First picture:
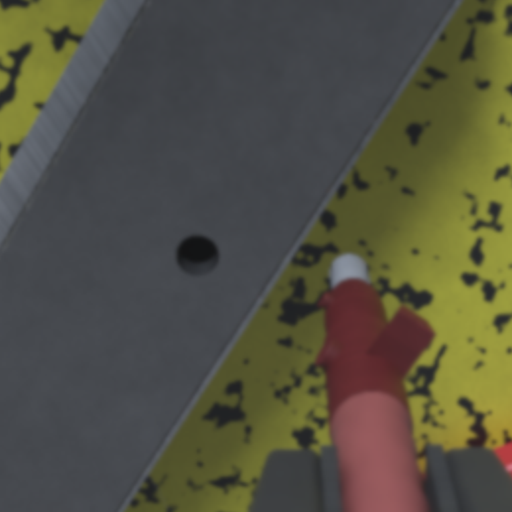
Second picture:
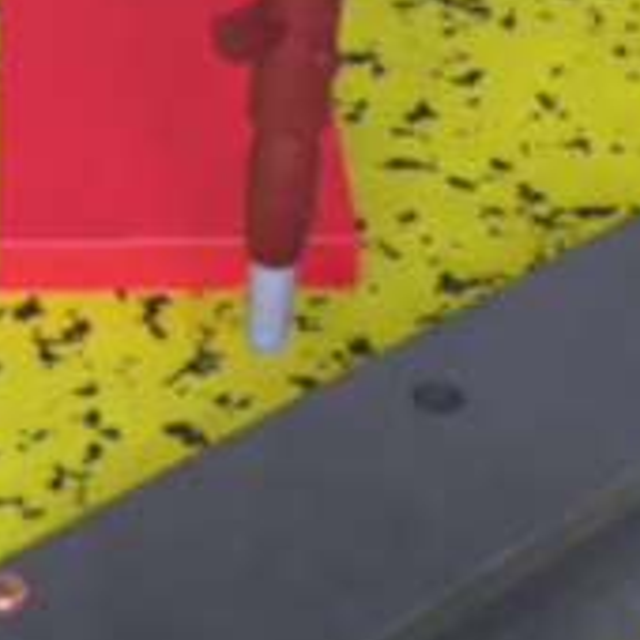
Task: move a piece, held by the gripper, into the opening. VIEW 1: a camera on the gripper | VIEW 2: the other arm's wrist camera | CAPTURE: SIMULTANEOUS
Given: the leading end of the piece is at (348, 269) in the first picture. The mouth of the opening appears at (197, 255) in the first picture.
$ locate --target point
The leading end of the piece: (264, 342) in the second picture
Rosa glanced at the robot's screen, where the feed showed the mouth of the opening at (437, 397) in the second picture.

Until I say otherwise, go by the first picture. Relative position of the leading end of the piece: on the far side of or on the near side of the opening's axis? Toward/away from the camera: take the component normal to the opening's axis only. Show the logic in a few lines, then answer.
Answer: The first picture: leading end at (348, 269), opening at (197, 255)
The second picture: leading end at (264, 342), opening at (437, 397)
Let g be the gap along the axis, d the offset away from the first picture's camera, and s the offset to the right in the first picture
s ≈ 21.8 mm
In the first picture it looks 0.9 mm out along the axis: 0.31 g + 0.94 d - 0.17 s = 0.9
In the second picture it looks 4.1 mm out along the axis: 0.79 g + 0.62 d + 0.01 s = 4.1
Solving: g = 1.4 mm, d = 4.4 mm
Answer: Far side

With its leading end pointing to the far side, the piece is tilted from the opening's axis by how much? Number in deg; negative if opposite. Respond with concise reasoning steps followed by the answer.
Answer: Leading end at (348, 269)
50 mm back along its center line: (368, 405)
If it were straight, that would be at (387, 412)
The difference has a component of 8.7 px to the near side
At about 8.01 px/mm, that's 8.7 / 8.01 = 1.1 mm
Its back end leans asin(1.1 / 50) = 1° that way, so its leading end points to the far side
Answer: 1

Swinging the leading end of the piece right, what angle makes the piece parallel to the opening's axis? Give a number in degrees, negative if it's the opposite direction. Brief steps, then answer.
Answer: Leading end at (348, 269)
50 mm back along its center line: (368, 405)
If it were straight, that would be at (387, 412)
The difference has a component of 18.7 px left
At about 8.83 px/mm, that's 18.7 / 8.83 = 2.1 mm
Its back end leans asin(2.1 / 50) = 2° that way, so its leading end points right
Answer: -2
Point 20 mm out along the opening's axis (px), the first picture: (195, 302)
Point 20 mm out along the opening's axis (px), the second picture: (455, 258)
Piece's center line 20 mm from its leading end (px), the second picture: (278, 206)
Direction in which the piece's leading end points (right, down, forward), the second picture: [-0.08, 0.68, 0.73]
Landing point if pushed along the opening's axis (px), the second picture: (263, 351)
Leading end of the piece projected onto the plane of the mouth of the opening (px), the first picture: (347, 266)

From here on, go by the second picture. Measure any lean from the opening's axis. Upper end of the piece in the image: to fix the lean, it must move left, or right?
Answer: left
